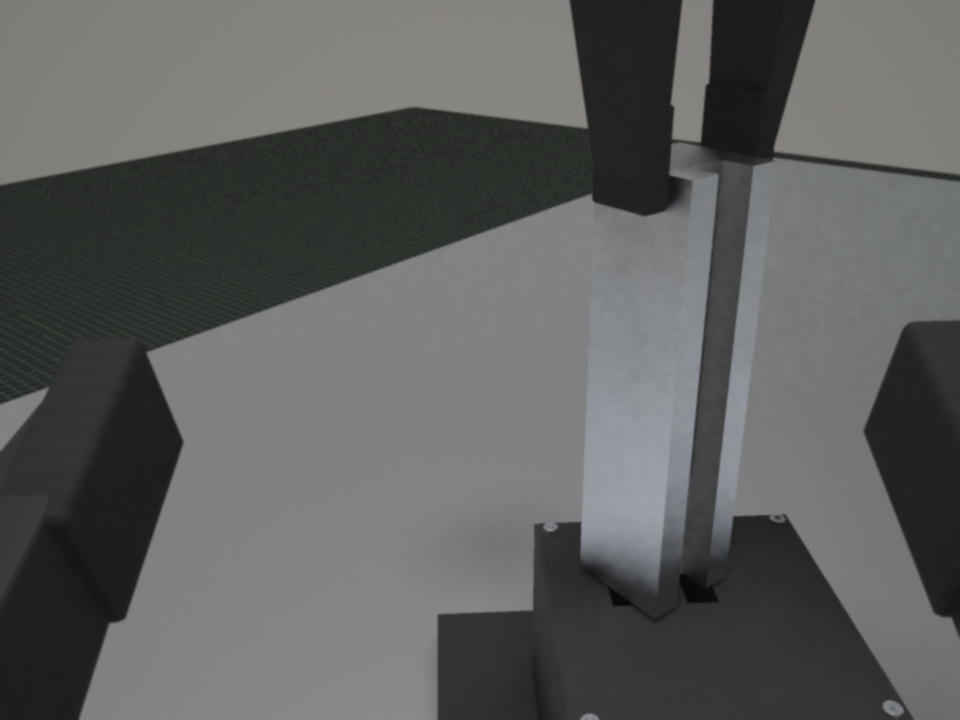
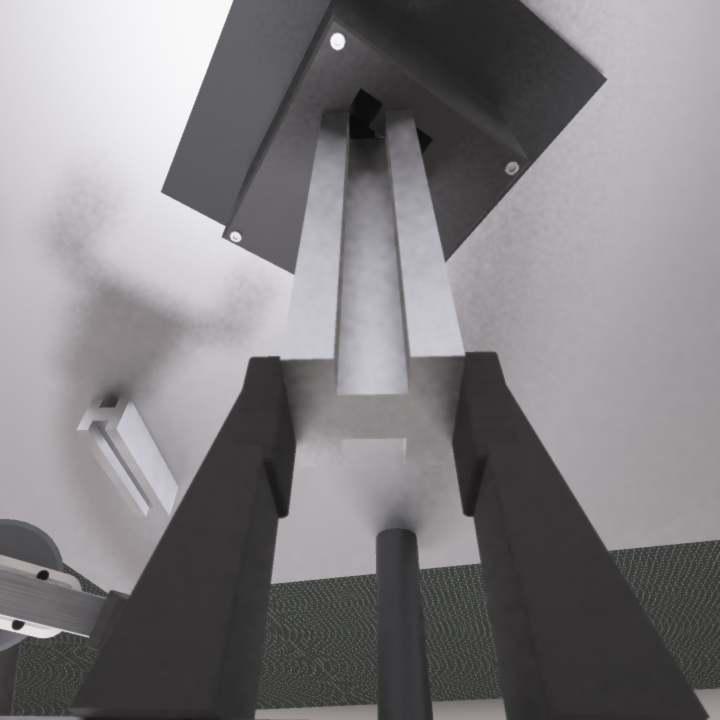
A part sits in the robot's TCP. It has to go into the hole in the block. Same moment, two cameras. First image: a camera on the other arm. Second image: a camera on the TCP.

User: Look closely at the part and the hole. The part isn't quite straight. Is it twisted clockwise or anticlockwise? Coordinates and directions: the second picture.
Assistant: anticlockwise
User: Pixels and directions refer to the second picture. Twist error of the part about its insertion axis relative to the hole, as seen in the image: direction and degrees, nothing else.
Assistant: counterclockwise 35°
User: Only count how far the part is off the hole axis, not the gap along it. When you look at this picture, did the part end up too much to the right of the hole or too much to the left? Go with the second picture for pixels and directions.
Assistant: left
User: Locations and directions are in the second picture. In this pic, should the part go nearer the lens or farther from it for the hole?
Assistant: Nearer
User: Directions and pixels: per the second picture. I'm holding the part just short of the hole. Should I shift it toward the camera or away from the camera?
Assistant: I should shift it toward the camera.
